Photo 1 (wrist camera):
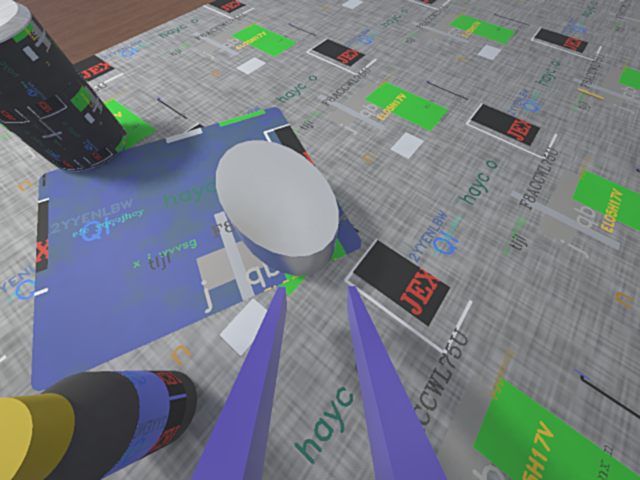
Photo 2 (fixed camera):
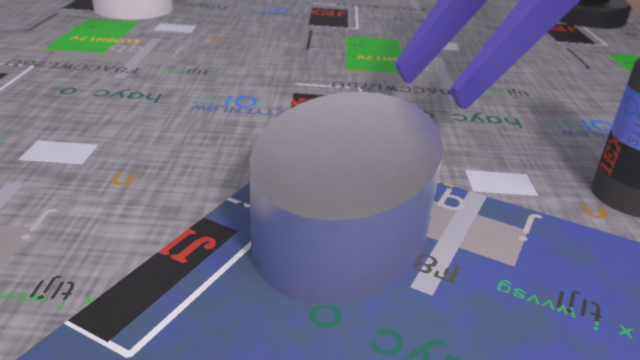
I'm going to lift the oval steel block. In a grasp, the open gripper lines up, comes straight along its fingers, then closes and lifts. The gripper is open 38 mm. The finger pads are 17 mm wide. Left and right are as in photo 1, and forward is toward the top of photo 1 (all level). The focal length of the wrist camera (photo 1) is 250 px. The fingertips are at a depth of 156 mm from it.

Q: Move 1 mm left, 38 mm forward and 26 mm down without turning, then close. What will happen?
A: A finger hits the oval steel block on the way in.

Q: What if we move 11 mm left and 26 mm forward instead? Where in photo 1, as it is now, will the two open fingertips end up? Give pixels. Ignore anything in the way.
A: [272, 257] and [328, 257]

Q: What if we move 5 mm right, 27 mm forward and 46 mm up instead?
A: [290, 221] and [364, 220]

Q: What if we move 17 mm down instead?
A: [289, 303] and [344, 302]

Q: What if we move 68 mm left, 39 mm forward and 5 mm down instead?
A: [194, 244] and [248, 243]

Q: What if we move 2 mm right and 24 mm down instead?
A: [293, 305] and [346, 304]
